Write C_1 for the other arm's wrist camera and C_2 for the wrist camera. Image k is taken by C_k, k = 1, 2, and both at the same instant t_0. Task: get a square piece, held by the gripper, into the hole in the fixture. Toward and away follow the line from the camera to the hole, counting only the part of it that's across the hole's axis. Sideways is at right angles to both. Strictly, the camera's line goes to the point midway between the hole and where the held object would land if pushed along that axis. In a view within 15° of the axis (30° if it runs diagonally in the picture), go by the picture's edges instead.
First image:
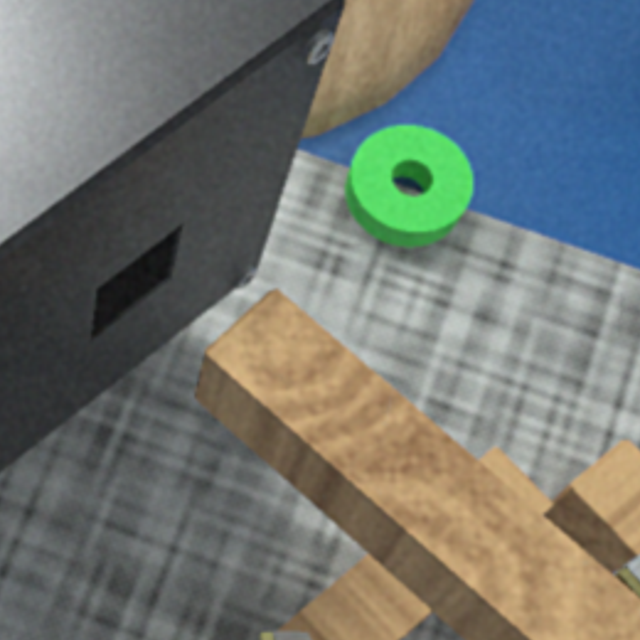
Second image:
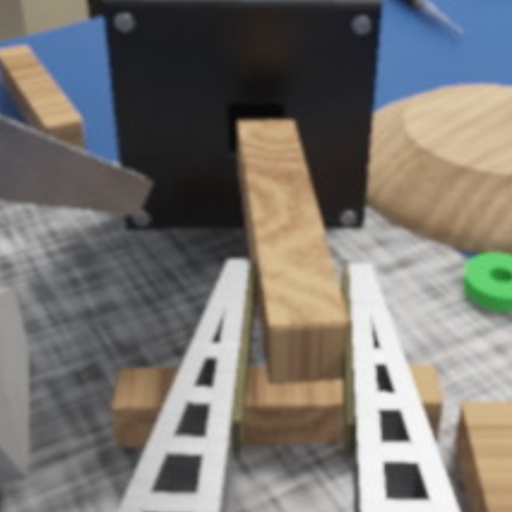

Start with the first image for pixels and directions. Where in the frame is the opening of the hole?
(135, 283)

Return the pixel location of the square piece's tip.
(231, 341)

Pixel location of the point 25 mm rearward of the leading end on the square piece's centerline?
(363, 457)

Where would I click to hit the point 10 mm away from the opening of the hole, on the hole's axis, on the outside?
(180, 330)

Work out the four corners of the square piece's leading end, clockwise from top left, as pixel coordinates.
(205, 349), (269, 290), (255, 334), (195, 390)

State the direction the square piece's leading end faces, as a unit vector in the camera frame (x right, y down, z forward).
[-0.70, -0.68, 0.22]

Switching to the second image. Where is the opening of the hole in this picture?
(256, 130)

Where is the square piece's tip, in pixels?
(265, 144)

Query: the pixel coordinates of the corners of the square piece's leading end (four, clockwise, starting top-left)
(240, 122), (290, 121), (289, 165), (241, 166)

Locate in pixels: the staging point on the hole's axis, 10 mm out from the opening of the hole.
(256, 147)

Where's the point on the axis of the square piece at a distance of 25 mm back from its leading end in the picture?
(275, 192)

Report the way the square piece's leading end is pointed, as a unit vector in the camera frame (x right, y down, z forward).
[-0.14, -0.54, 0.83]

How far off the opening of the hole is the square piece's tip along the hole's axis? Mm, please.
17.4 mm

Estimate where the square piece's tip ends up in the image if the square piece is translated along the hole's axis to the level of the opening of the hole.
(264, 114)

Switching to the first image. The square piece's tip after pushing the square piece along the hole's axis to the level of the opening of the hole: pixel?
(150, 258)

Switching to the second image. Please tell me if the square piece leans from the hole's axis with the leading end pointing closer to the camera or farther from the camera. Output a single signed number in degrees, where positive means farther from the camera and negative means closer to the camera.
1

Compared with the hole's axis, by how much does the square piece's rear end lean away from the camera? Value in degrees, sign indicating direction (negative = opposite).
-1

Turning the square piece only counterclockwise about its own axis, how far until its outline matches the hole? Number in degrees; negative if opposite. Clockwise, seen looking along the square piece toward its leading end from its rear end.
0

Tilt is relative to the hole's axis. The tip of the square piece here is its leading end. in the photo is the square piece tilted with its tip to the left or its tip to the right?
left

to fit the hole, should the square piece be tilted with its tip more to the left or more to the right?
right

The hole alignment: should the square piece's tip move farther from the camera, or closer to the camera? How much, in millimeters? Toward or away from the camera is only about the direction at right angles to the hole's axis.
5.0 mm farther

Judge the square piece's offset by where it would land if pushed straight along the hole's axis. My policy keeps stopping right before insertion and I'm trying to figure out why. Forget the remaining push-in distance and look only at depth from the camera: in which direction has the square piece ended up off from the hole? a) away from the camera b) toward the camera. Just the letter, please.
b

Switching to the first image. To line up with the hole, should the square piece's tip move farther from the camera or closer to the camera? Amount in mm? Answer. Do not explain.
3.7 mm farther

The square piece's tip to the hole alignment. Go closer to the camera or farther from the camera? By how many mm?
3.7 mm farther

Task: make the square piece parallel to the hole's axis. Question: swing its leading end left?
No

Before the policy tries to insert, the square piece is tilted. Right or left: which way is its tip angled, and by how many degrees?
Left, 4 degrees
